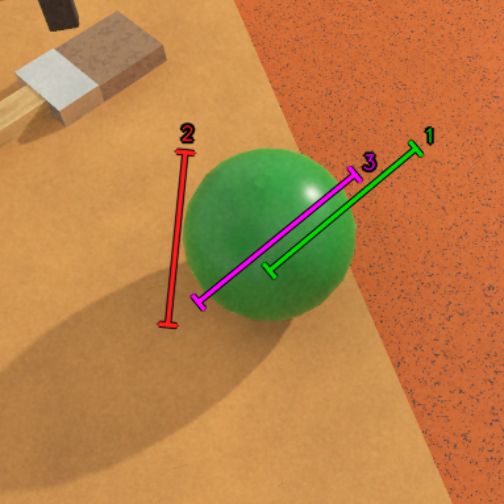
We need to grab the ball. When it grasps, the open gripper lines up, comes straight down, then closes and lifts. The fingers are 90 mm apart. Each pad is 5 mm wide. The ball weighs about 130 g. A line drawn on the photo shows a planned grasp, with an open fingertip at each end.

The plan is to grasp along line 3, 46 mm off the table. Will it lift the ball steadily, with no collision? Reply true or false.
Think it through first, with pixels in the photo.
Open fingertips: (198, 302) and (354, 174)
Way in: clear.
The fingers overlap it by 27 mm from their tips.
Width at the pads: 69 mm
Once gripped, the pads press on it about 15° from head-on.
Weight: about 130 g
Center of mass: (269, 234), 9 mm horizontally from the middle of where it's gripped
The pads can hold that.
Answer: true
